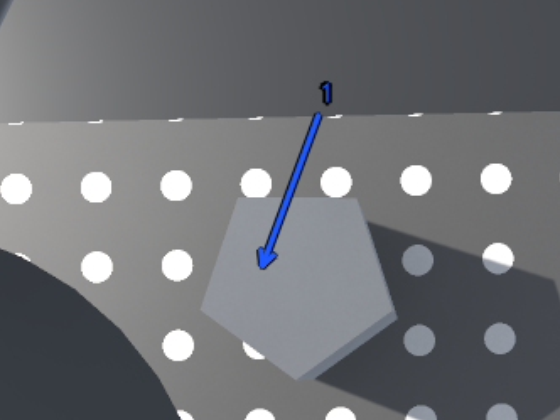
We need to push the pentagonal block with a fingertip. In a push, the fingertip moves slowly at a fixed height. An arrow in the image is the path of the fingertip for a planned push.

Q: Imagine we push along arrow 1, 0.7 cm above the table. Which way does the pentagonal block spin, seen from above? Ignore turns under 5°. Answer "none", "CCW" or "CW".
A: CCW
